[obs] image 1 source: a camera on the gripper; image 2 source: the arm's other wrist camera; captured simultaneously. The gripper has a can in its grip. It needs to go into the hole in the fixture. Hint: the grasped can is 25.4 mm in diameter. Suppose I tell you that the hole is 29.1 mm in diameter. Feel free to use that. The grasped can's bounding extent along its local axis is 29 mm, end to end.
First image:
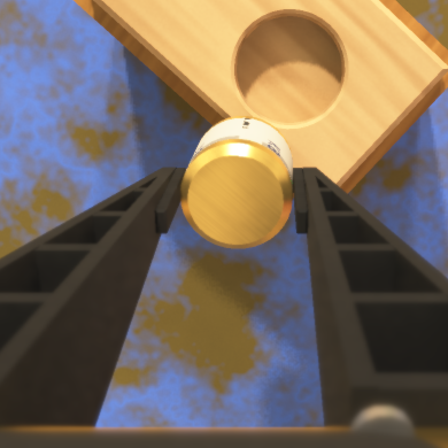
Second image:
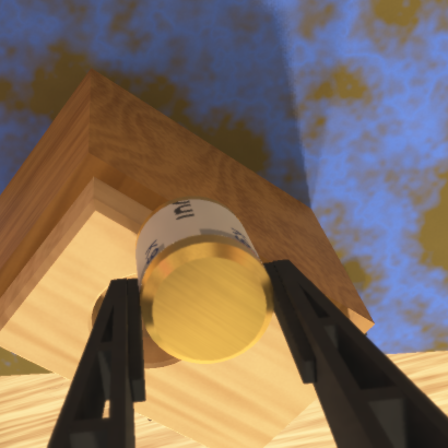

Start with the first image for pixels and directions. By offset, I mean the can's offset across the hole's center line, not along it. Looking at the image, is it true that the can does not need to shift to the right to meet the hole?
No

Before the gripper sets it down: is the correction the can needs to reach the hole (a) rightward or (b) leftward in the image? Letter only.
a

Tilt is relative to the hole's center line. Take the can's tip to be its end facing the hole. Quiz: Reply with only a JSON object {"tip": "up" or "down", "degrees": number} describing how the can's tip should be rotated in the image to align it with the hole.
{"tip": "down", "degrees": 11}

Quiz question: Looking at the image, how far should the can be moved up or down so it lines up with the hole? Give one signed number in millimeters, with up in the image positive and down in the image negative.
+23.6 mm

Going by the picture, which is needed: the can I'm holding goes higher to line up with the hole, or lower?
higher

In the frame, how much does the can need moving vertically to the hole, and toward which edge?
23.6 mm, toward the top edge
